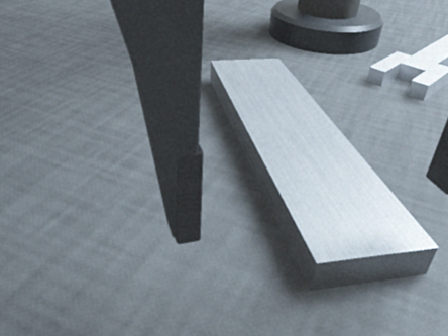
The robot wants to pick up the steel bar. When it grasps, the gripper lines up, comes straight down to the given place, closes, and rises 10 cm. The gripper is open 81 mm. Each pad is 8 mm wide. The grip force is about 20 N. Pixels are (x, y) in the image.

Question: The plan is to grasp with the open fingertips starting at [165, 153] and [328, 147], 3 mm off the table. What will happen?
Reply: A finger hits the steel bar on the way in.
